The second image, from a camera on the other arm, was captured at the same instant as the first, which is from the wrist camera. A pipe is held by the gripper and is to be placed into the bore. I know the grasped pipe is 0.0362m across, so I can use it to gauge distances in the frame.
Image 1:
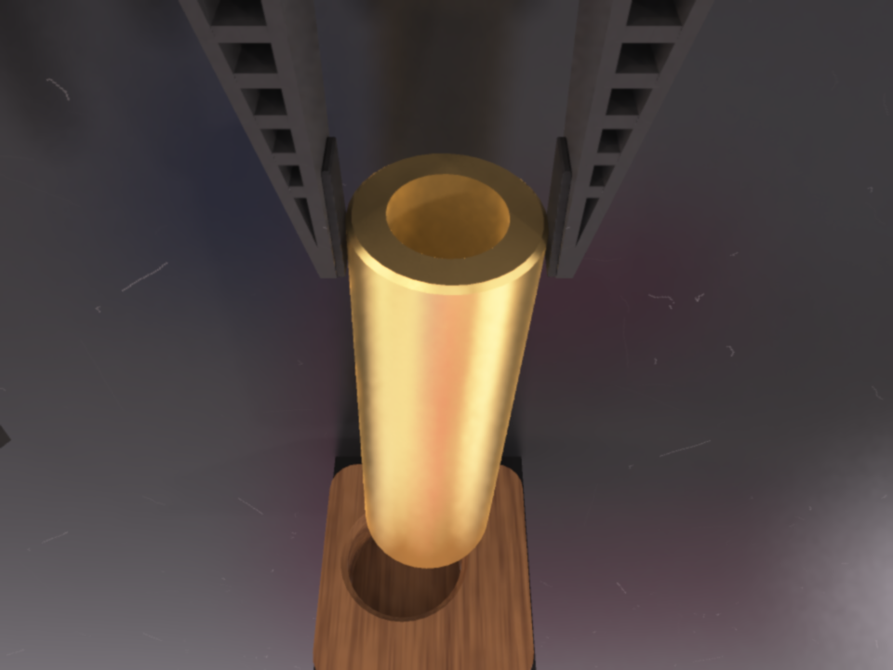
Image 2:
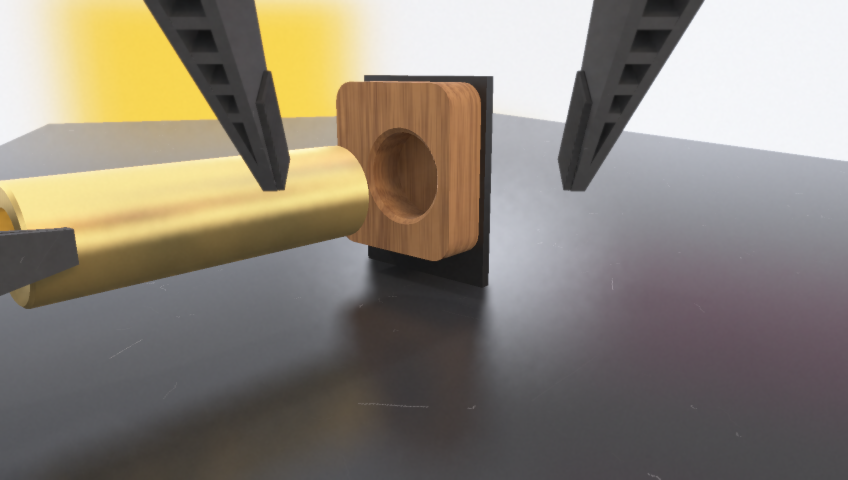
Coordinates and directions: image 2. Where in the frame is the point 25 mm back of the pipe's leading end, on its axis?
(286, 200)
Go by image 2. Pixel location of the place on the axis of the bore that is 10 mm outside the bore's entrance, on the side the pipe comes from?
(384, 179)
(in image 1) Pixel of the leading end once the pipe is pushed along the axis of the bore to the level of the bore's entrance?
(428, 547)
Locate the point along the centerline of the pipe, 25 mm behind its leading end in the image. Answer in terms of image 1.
(430, 467)
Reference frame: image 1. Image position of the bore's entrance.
(404, 557)
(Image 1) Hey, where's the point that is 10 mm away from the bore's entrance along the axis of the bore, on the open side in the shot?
(403, 544)
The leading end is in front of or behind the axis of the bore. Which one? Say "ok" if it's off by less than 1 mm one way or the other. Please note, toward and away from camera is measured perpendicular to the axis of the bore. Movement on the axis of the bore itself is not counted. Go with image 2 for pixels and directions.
behind
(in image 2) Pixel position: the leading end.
(338, 191)
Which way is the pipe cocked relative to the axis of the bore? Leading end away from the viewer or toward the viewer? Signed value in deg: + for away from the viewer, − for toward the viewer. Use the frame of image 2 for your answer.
-3
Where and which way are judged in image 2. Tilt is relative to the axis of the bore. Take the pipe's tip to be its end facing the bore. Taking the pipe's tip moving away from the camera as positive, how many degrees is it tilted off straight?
-3°
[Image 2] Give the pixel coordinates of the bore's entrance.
(400, 176)
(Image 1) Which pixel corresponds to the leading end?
(427, 508)
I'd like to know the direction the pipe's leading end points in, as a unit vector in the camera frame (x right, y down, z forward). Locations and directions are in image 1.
[-0.05, 0.62, 0.78]
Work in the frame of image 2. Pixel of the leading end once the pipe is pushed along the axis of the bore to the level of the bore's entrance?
(387, 182)
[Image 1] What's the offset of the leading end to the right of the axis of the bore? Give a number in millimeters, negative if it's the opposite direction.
8.1
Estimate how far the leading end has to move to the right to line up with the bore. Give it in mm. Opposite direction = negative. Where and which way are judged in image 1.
-8.1
